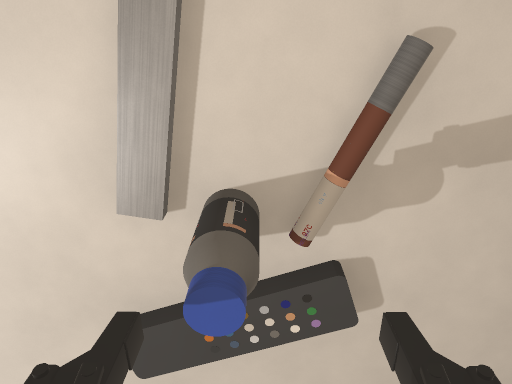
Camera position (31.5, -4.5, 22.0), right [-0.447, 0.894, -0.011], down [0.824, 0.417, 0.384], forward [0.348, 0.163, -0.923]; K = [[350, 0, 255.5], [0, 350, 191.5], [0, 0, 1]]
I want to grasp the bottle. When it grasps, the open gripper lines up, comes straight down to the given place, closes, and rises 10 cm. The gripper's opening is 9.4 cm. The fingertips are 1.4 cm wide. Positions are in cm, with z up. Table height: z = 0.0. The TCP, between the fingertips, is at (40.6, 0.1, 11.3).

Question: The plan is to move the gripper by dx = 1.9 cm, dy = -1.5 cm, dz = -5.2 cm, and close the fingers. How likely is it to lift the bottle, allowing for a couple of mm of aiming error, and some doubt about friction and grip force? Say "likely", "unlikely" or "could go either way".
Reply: likely

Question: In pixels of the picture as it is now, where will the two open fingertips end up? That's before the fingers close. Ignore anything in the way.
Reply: (134, 270) and (307, 270)

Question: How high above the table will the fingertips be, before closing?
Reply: 6.1 cm
